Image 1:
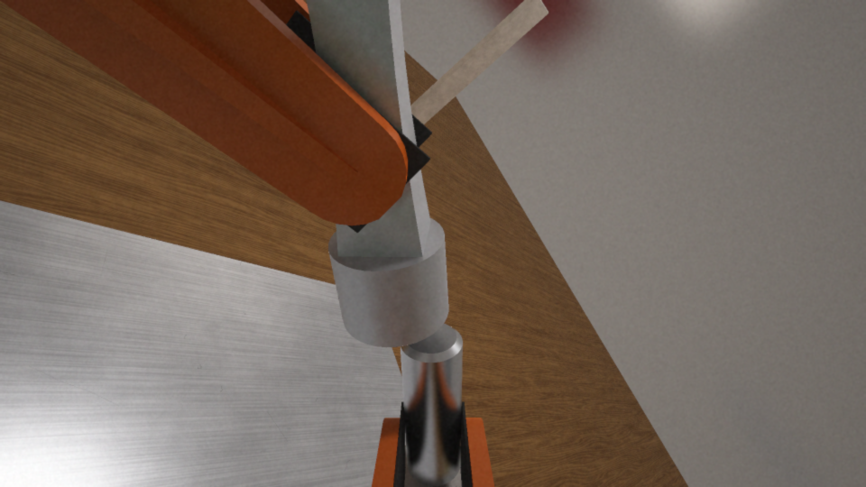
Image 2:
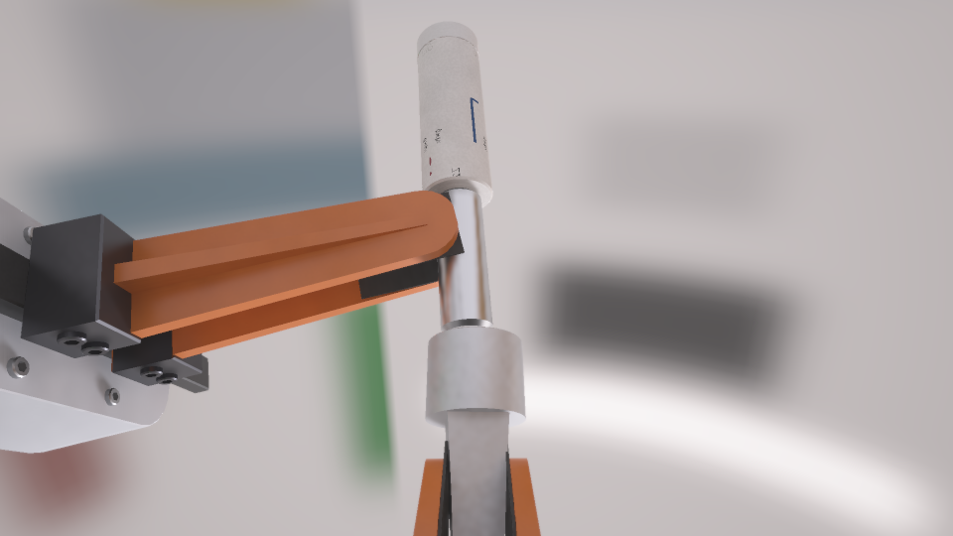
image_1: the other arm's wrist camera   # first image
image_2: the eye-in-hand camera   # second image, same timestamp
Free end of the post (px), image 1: (431, 336)
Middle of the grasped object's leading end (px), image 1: (396, 311)
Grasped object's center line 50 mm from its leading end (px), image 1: (365, 76)
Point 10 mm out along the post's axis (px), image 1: (430, 298)
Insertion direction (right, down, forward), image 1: [0.01, 0.89, 0.46]
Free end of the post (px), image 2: (467, 332)
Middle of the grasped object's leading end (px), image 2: (475, 343)
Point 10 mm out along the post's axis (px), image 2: (469, 369)
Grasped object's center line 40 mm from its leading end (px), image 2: (476, 522)
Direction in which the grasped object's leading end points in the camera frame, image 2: [-0.01, -0.88, 0.47]
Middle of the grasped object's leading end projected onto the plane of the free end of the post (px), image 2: (473, 322)
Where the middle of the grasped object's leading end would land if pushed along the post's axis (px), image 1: (397, 331)
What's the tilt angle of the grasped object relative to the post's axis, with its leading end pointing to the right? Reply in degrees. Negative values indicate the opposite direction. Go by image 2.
4
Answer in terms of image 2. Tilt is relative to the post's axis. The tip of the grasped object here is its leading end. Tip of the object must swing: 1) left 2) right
1
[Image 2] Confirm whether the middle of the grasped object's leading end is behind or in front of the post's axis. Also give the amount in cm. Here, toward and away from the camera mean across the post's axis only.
In front, 0.8 cm
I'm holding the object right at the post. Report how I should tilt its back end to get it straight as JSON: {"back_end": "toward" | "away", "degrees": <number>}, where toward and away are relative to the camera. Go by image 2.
{"back_end": "away", "degrees": 3}
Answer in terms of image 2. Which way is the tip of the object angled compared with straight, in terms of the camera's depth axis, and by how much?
Away from the camera, 3°
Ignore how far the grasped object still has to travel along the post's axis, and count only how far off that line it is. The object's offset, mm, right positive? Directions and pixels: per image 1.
-8 mm
